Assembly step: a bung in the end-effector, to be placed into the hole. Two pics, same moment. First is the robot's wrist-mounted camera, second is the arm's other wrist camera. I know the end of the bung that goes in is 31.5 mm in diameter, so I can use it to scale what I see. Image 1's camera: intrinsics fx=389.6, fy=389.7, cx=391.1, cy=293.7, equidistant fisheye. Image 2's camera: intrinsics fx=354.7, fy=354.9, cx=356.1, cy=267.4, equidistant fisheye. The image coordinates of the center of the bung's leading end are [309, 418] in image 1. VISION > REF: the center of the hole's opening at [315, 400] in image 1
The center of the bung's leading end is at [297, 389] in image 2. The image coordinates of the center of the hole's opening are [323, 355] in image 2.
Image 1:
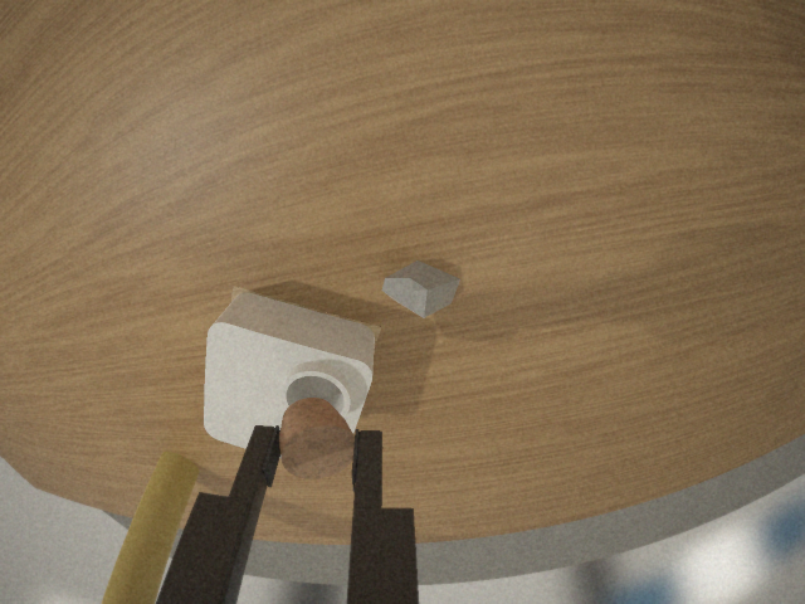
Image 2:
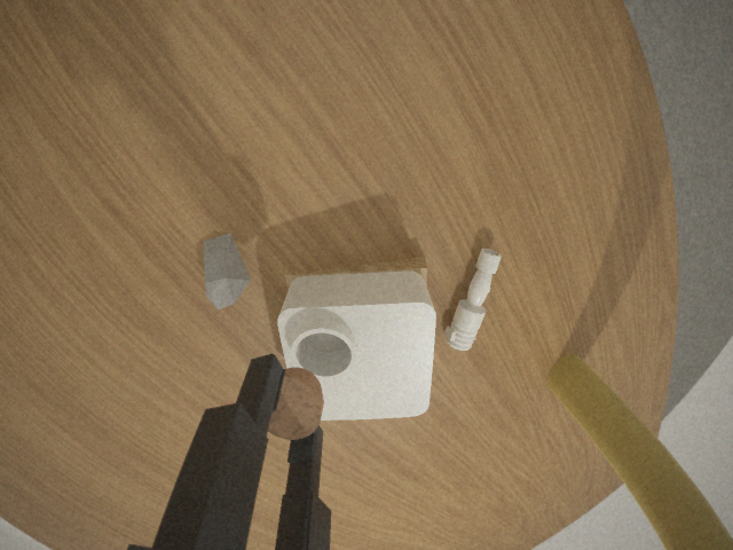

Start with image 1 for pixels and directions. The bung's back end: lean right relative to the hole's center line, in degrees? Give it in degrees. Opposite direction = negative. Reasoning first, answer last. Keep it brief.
Leading end at [309, 418]
20 mm back along its center line: [318, 448]
If it were straight, that would be at [301, 448]
The difference has a component of 16.3 px right
At about 2.34 px/mm, that's 16.3 / 2.34 = 7.0 mm
Its back end leans asin(7.0 / 20) = 20° that way, so its leading end points left
Answer: 20

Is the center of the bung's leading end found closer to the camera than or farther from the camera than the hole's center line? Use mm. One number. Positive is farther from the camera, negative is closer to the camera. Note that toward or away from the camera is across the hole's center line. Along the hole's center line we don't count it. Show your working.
Image 1: leading end at [309, 418], hole at [315, 400]
Image 2: leading end at [297, 389], hole at [323, 355]
Let g be the gap along the axis, d the offset away from image 1's camera, and s the offset to the right in image 1
s ≈ -0.7 mm
In image 1 it looks 9.1 mm out along the axis: 0.64 g + 0.77 d = 9.1
In image 2 it looks -10.8 mm across the axis (right is positive): 0.98 d - 0.21 s = -10.8
Solving: g = 27.7 mm, d = -11.2 mm
Answer: -11.2
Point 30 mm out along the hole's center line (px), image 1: [305, 438]
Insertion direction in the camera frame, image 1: [-0.01, -0.39, 0.92]
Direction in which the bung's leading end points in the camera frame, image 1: [-0.36, -0.41, 0.84]
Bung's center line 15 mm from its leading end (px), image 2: [290, 401]
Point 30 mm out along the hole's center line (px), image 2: [318, 391]
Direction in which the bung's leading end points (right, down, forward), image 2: [0.09, -0.07, 0.99]
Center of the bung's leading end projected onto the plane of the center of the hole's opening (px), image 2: [304, 357]
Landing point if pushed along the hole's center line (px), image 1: [317, 384]

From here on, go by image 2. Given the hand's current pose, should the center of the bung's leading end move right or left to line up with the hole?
Right

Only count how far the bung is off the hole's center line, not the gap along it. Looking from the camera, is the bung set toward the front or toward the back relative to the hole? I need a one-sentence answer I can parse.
It is set toward the back.

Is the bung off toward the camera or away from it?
away
